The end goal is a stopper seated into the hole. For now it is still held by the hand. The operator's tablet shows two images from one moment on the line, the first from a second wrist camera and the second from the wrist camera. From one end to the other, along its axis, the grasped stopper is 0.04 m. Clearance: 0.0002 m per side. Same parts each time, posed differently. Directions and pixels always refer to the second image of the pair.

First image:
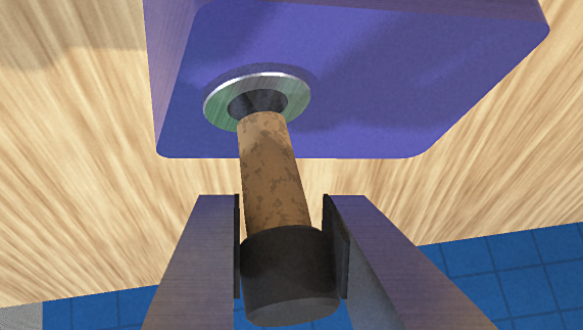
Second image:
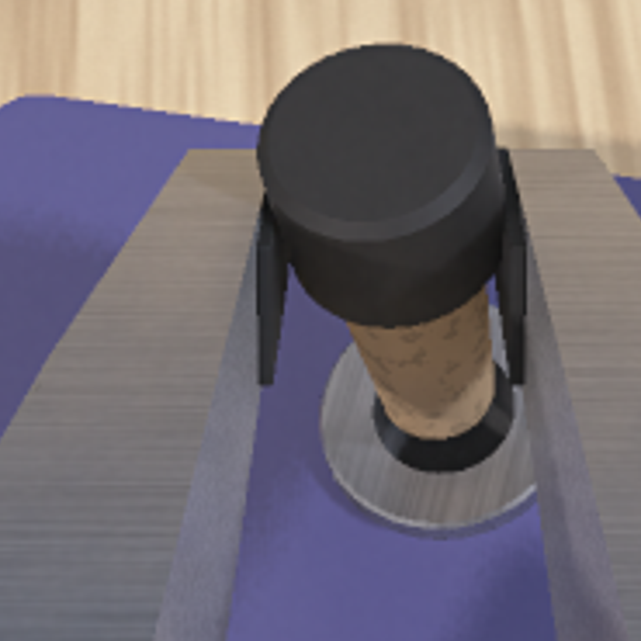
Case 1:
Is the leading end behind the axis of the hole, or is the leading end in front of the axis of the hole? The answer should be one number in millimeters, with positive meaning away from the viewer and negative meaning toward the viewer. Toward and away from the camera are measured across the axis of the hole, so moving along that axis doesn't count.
-0.2
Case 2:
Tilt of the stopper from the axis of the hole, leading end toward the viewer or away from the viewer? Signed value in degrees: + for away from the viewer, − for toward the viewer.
0

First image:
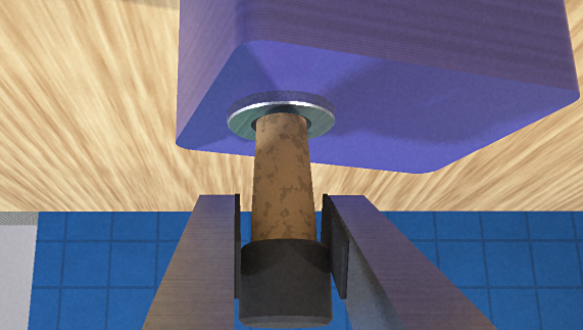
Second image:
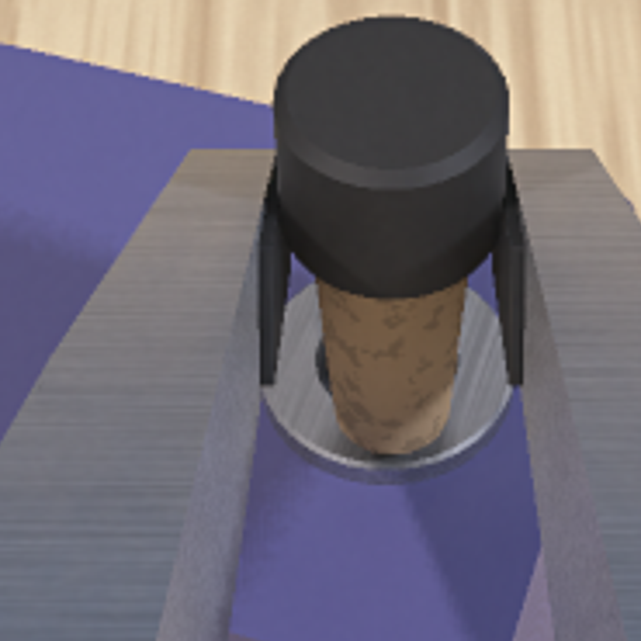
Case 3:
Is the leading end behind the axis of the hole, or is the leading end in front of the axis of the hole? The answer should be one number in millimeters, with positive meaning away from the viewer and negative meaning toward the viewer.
-6.5
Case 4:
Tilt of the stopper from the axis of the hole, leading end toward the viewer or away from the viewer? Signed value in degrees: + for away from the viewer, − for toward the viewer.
0

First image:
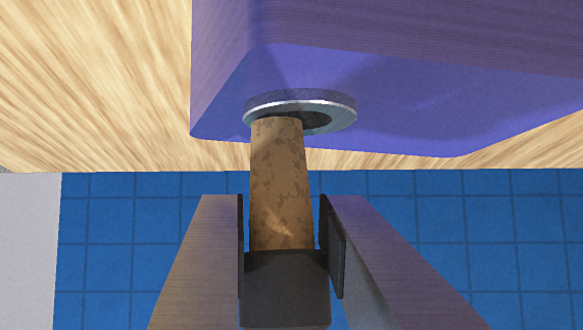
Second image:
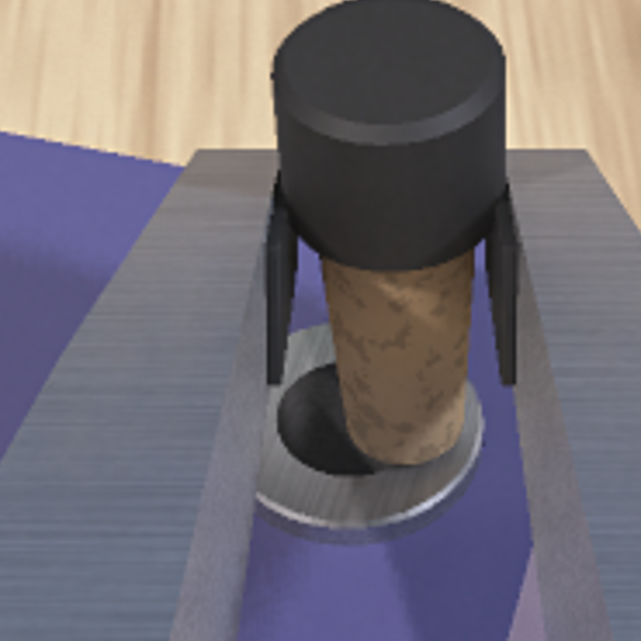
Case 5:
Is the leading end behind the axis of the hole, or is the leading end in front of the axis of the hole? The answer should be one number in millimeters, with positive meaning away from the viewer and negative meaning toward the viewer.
-1.0
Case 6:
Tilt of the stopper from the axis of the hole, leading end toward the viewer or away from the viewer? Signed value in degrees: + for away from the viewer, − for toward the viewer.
-2

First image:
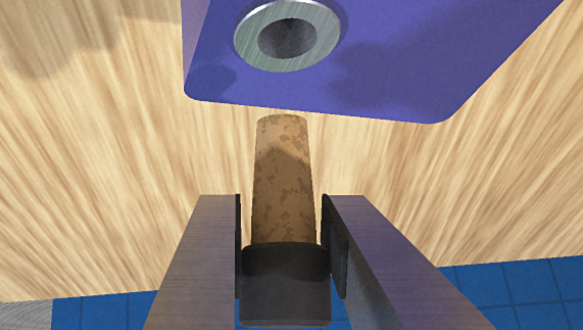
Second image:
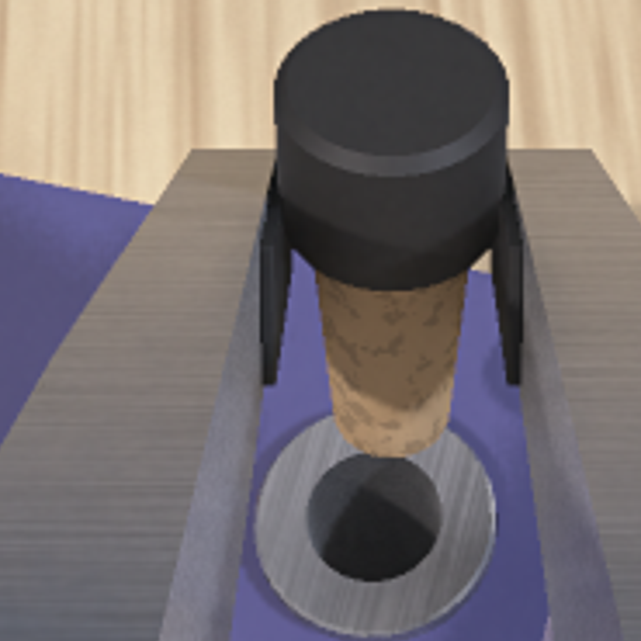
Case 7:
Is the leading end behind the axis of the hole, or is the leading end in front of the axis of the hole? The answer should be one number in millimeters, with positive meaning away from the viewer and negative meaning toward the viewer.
+1.8
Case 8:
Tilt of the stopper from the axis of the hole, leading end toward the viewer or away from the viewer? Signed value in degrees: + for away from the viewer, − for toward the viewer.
-13
